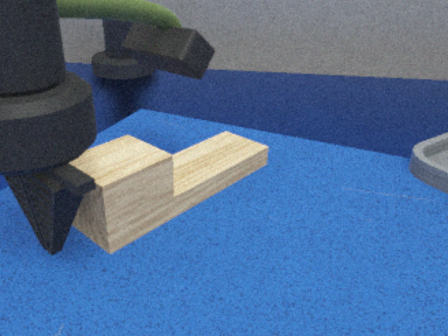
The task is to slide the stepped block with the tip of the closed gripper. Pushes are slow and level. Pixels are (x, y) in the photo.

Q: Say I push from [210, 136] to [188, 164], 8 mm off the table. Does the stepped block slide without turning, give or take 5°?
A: No
